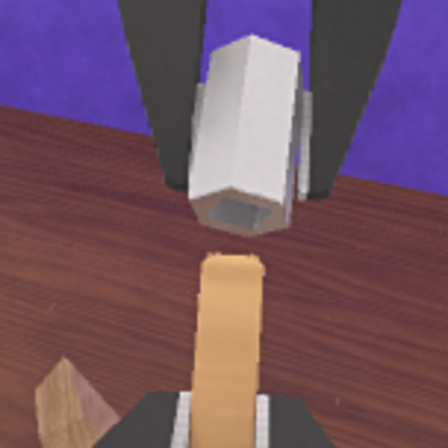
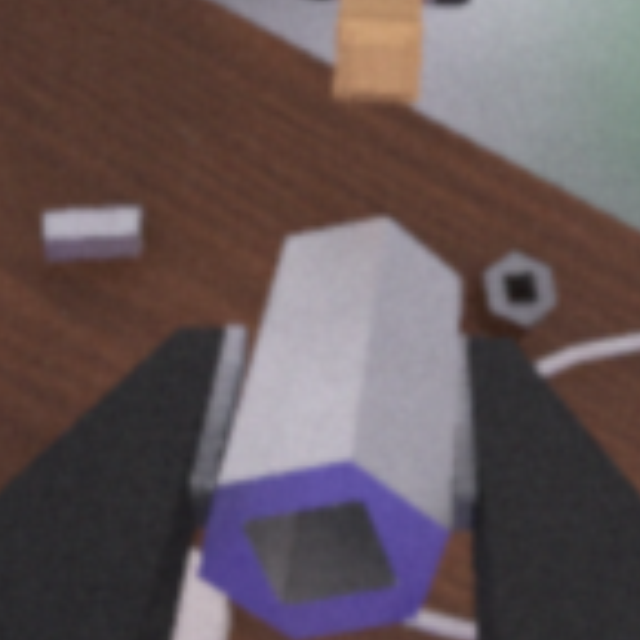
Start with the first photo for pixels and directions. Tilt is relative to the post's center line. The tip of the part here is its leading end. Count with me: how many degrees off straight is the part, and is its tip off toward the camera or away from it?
5 degrees, toward the camera.

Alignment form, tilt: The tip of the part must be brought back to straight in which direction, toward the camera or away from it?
The tip must be brought back 5° away from the camera.

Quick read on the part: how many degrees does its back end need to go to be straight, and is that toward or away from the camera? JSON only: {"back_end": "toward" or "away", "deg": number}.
{"back_end": "toward", "deg": 5}

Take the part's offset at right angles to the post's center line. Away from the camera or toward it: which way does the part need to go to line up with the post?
toward

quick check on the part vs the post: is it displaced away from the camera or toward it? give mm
away from the camera, 19.2 mm

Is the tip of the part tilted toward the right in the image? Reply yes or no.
no

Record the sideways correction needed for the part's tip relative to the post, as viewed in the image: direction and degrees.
Right, 4°

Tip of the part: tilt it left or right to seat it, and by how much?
Right by 4°
